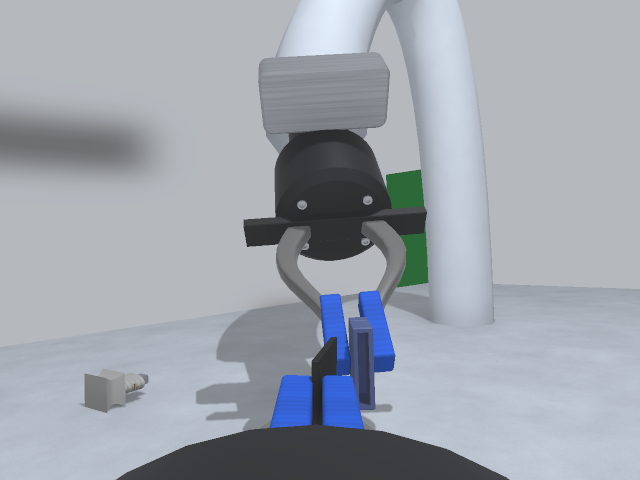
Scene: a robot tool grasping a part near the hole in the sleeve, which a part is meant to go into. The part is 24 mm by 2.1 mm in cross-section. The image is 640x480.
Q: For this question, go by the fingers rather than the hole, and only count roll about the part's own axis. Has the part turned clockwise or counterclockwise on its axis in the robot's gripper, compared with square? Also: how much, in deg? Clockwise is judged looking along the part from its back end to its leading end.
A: 0°

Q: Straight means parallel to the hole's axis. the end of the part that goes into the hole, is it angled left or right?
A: right

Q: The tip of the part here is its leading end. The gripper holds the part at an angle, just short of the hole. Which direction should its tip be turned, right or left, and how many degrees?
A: Left, 11 degrees

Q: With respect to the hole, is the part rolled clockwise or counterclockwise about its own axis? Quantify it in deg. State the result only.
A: Clockwise, 3°

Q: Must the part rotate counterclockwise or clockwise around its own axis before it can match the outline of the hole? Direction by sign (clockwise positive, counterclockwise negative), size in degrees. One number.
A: -3
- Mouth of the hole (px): (363, 369)
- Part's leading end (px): (333, 371)
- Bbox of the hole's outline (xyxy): [357, 332, 370, 405]
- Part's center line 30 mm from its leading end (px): (316, 401)
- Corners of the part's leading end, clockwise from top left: (331, 336), (337, 337), (336, 405), (330, 405)
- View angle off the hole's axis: 17°
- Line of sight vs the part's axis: 19°
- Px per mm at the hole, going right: 2.8
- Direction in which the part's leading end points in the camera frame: [0.20, -0.01, 0.98]
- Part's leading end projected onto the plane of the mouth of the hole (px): (333, 369)
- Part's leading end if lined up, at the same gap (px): (364, 371)
